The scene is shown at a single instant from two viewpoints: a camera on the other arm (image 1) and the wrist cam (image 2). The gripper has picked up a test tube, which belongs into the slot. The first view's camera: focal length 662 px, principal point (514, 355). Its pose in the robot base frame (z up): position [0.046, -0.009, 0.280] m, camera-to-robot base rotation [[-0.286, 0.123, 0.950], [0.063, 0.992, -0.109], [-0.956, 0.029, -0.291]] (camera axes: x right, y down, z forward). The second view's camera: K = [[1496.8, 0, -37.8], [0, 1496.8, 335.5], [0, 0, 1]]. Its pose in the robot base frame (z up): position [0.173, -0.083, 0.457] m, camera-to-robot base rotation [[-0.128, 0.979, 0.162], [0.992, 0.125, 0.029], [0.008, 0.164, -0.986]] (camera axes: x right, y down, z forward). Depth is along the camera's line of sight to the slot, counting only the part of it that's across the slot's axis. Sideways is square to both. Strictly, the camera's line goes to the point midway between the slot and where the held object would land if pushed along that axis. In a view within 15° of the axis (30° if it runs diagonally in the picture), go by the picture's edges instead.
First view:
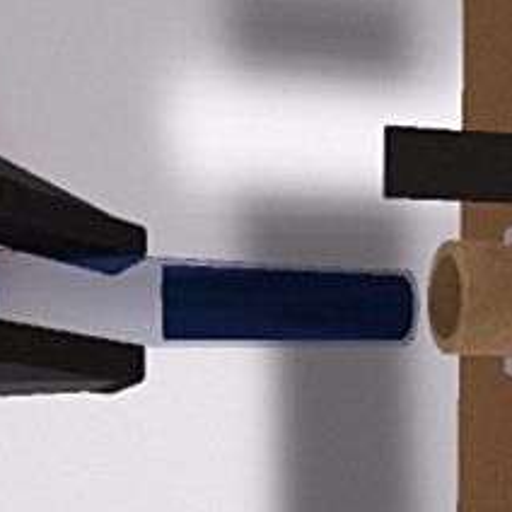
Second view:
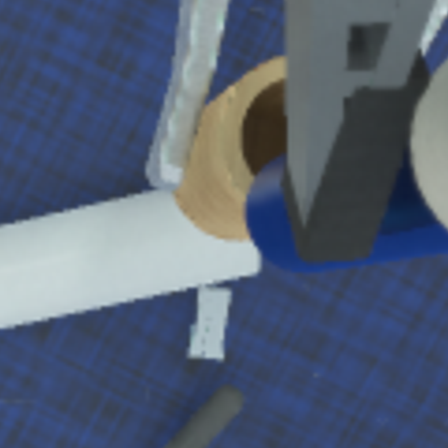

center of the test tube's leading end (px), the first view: (409, 308)
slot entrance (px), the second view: (303, 138)
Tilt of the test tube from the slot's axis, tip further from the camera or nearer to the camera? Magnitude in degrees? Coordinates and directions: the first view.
0°
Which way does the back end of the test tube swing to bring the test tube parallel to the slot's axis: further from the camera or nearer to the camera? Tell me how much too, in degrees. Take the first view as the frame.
0°
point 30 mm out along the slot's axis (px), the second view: (370, 104)
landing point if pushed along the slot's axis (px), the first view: (428, 308)
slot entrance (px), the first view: (445, 297)
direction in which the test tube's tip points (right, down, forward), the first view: [0.90, -0.01, 0.44]
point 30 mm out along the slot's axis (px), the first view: (288, 292)
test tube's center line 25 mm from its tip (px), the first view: (284, 305)
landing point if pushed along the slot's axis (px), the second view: (295, 215)
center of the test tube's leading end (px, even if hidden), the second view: (303, 212)
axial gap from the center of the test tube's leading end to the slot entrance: 4.4 mm
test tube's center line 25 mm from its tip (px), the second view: (359, 195)
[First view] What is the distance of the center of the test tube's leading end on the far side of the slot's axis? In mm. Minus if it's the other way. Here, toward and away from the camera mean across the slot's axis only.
10.2
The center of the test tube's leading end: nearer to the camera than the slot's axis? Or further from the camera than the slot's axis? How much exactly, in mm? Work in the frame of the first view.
10.2 mm further
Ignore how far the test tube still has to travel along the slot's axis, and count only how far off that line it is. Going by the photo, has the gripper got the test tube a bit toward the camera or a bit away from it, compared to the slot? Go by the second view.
A bit toward the camera, 4.9 mm.
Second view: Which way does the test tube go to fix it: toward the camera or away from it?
Away from the camera, 4.9 mm.
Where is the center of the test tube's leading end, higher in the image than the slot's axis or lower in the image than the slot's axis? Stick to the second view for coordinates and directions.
lower
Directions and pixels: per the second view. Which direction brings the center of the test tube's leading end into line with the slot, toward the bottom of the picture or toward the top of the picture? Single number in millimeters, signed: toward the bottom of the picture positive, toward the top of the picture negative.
-9.2
